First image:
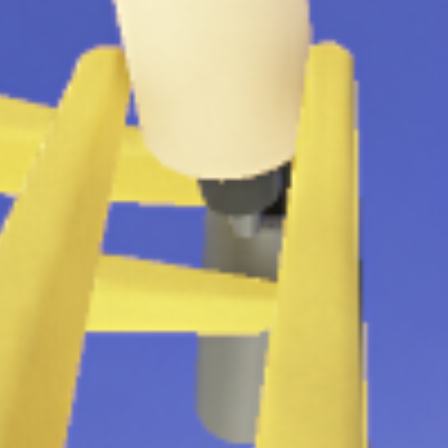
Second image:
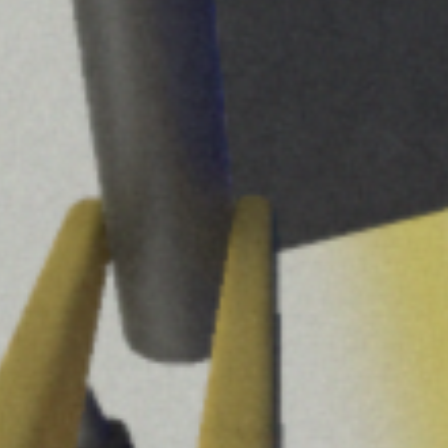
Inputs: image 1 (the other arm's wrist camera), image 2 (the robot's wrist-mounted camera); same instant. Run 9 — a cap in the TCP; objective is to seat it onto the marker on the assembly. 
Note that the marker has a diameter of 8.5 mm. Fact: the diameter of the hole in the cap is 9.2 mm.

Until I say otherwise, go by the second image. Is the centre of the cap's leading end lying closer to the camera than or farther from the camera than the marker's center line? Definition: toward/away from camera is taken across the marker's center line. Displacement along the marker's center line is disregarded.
closer

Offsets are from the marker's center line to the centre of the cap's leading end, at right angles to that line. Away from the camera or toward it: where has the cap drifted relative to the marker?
Toward it

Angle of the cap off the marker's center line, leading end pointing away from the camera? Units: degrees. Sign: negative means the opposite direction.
11

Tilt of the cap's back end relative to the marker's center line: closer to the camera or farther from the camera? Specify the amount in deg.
closer, 11°

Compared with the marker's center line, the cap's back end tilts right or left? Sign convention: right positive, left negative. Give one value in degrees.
4

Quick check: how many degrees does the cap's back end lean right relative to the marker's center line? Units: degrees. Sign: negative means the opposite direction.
4
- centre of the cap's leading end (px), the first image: (266, 181)
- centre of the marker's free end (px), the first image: (247, 227)
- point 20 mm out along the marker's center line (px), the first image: (268, 356)
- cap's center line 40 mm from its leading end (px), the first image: (246, 375)
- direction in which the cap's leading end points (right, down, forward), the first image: [0.14, -0.72, -0.68]
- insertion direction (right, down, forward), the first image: [-0.03, -0.80, -0.60]
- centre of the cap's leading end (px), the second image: (183, 325)
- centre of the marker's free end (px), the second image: (79, 390)
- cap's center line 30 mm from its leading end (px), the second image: (150, 66)
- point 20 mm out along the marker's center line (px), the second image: (33, 217)
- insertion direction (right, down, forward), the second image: [0.15, 0.91, 0.38]
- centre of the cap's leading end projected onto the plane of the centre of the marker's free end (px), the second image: (196, 379)
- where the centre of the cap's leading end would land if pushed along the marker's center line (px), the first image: (260, 137)
